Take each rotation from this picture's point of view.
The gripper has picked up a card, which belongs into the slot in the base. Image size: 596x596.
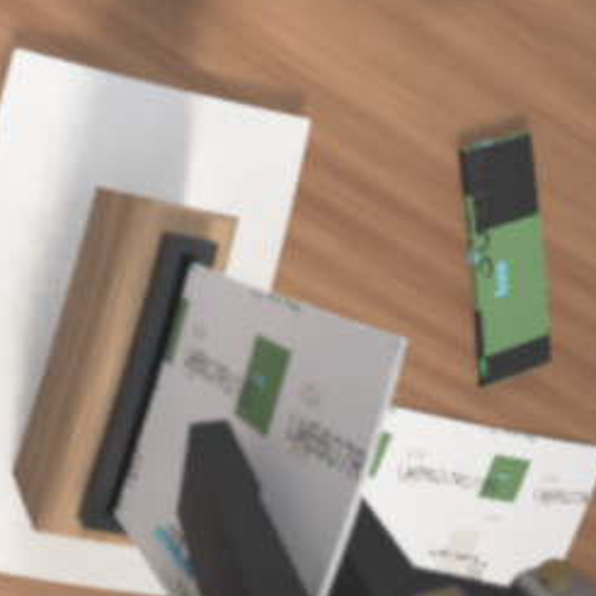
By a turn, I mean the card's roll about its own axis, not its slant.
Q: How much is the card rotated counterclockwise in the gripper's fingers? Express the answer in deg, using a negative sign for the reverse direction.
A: -16
